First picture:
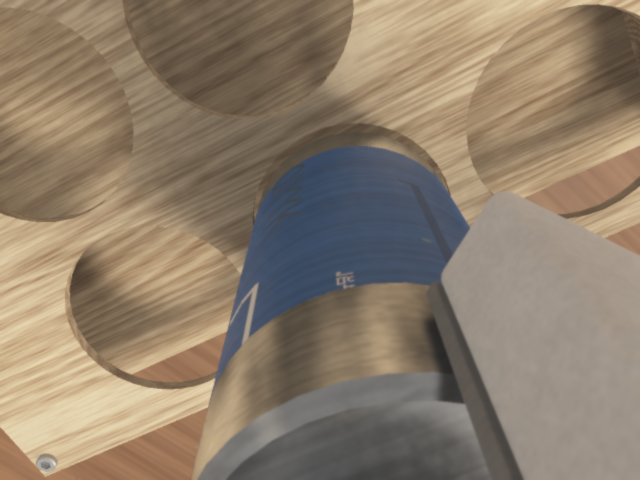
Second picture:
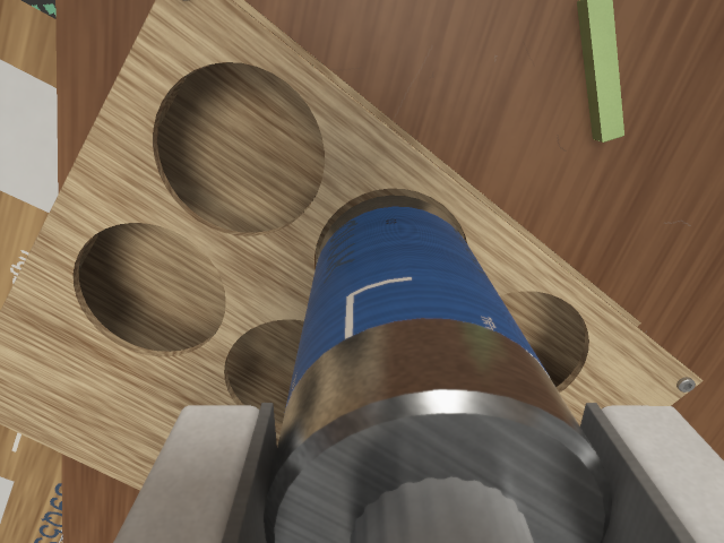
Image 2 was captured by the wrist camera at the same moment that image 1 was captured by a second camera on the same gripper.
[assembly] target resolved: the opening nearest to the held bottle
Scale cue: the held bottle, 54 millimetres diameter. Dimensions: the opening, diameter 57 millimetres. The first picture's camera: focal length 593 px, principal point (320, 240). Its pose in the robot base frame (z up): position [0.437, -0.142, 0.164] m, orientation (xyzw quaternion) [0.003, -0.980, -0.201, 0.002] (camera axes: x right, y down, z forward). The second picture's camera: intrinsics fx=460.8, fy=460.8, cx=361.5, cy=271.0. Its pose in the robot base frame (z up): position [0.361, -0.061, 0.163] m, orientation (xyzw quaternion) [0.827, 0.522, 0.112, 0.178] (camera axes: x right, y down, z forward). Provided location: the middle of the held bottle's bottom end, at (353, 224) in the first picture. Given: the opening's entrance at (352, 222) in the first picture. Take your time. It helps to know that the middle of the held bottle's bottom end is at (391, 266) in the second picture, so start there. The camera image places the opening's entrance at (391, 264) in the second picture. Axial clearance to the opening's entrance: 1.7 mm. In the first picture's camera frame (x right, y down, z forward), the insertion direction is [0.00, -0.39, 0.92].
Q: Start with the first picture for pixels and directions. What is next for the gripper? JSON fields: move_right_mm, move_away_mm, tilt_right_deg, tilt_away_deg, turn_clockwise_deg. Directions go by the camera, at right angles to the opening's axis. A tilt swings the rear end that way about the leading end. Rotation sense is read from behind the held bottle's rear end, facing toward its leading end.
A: {"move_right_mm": 0.0, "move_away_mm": 0.0, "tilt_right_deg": 0, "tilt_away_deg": -1, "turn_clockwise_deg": 0}
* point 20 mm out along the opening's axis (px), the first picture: (356, 251)
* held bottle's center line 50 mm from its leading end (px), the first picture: (367, 317)
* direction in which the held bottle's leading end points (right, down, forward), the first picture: [-0.01, -0.40, 0.91]
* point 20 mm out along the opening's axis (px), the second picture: (395, 288)
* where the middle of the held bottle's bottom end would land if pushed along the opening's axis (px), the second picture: (391, 264)
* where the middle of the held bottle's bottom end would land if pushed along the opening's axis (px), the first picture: (352, 222)

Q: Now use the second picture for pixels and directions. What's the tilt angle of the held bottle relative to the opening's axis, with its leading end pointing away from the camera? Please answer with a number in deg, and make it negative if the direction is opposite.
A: 0
